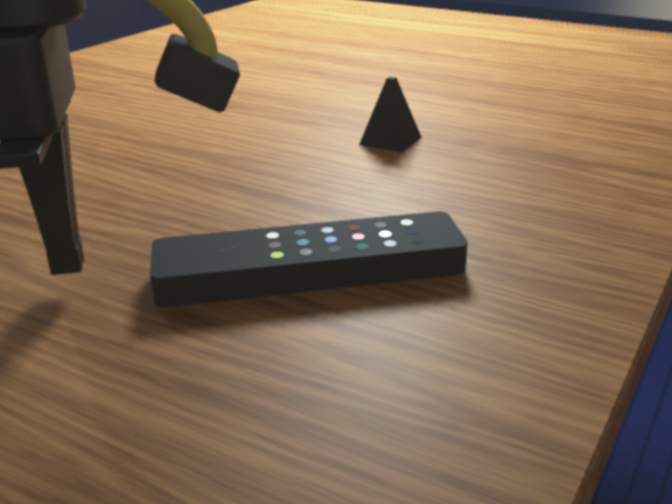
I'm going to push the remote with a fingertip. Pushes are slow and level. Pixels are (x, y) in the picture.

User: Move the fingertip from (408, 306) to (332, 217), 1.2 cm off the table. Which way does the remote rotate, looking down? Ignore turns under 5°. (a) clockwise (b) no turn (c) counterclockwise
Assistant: c
